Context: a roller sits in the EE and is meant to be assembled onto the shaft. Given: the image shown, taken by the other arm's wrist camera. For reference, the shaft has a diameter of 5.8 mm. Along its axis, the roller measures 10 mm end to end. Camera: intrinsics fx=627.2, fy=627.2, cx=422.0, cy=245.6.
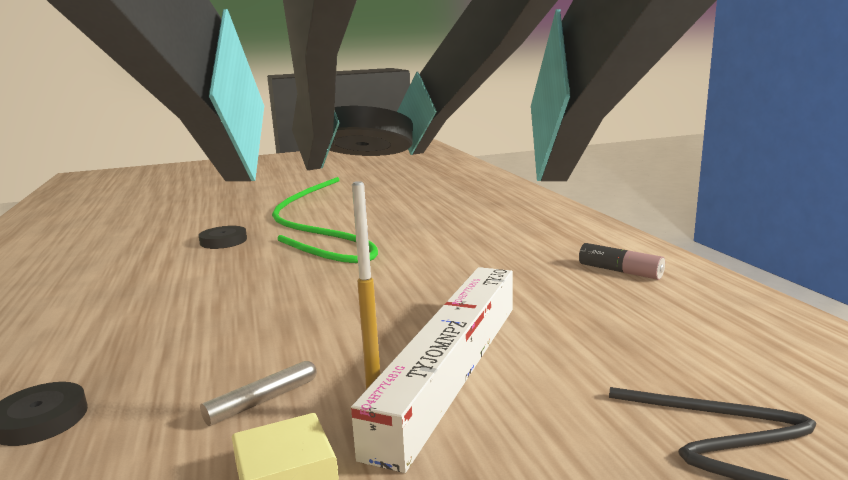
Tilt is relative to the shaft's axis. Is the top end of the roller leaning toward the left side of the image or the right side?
Right side

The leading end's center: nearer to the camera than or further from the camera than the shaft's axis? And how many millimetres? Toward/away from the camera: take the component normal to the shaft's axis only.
1.5 mm further

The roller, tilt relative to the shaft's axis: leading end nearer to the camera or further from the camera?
Nearer

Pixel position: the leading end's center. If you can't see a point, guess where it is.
(362, 143)

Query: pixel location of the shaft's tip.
(357, 182)

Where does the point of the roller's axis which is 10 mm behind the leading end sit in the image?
(363, 122)

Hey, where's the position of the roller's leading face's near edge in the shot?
(364, 129)

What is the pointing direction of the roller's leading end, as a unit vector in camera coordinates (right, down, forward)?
[-0.03, 0.99, -0.11]

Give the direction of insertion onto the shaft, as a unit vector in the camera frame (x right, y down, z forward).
[0.04, 0.95, 0.31]

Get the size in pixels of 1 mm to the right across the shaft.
2.2

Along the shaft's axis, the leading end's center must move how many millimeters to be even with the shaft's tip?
17.5 mm

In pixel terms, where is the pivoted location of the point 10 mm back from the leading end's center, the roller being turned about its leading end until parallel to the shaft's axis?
(360, 121)

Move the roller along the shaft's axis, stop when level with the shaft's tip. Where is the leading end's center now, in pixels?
(365, 181)

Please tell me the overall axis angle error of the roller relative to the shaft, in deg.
25.0

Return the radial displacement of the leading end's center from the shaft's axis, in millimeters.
3.8
